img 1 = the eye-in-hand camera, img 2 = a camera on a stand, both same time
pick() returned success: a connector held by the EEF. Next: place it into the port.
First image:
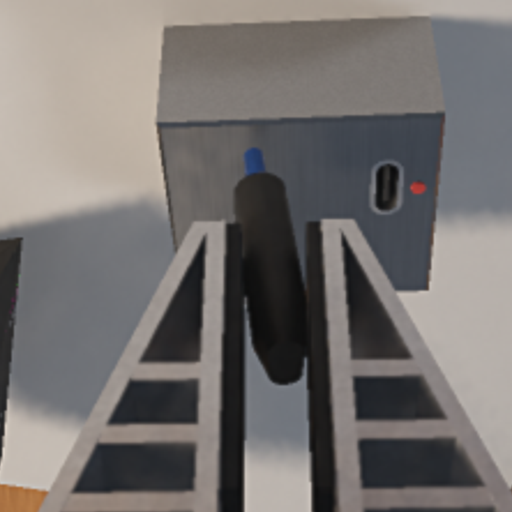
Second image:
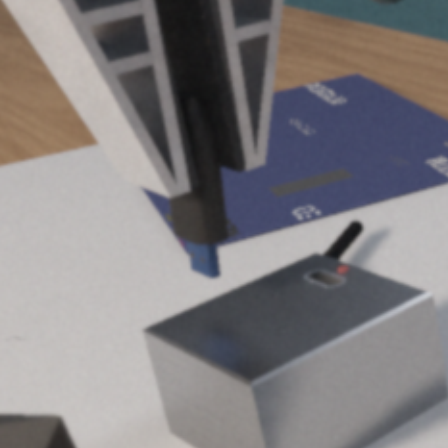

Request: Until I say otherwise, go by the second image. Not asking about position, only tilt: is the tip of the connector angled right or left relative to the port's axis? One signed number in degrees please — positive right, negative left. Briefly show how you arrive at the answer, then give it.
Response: Tip at [205, 273]
30 mm back along its center line: [185, 109]
If it were straight, that would be at [167, 114]
The difference has a component of 18.0 px right
At about 6.06 px/mm, that's 18.0 / 6.06 = 3.0 mm
Its rear end leans asin(3.0 / 30) = 6° that way, so its tip points left
Final answer: -6

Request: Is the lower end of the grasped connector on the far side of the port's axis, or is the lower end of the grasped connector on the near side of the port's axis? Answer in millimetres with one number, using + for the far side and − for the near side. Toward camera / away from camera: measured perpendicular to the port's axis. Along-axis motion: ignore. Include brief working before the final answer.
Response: The second image: tip at [205, 273], port at [324, 278]
The first image: tip at [253, 170], port at [386, 187]
Let g be the gap along the axis, d the offset away from the second image's camera, and s the offset to the right in the second image
s ≈ -20.6 mm
In the second image it looks 5.2 mm out along the axis: 0.92 g + 0.39 d + 0.02 s = 5.2
In the first image it looks -4.3 mm out along the axis: 0.69 g - 0.59 d + 0.42 s = -4.3
Solving: g = 6.2 mm, d = -0.2 mm
Final answer: -0.2

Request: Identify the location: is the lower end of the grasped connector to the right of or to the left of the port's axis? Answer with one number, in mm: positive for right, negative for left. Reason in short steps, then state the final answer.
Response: Tip at [205, 273], port at [324, 278]
Gap along the axis ≈ 6.2 mm
Pushed straight in, it lands at [213, 303]
Its miss has a component of 114.4 px left
Scale that way ≈ 5.55 px/mm
Offset = 114.4 / 5.55 = 20.6 mm
Final answer: -20.6

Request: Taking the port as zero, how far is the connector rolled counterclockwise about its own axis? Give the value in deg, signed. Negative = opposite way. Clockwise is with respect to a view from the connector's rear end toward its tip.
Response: -1

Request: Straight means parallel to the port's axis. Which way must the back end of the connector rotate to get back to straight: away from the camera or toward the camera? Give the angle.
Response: Toward the camera, 3°

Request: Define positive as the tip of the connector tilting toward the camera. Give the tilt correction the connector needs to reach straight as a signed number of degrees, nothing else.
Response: -3
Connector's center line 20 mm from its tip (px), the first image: [272, 282]
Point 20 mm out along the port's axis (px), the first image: [397, 293]
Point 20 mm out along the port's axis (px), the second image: [305, 178]
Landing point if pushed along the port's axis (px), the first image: [253, 139]
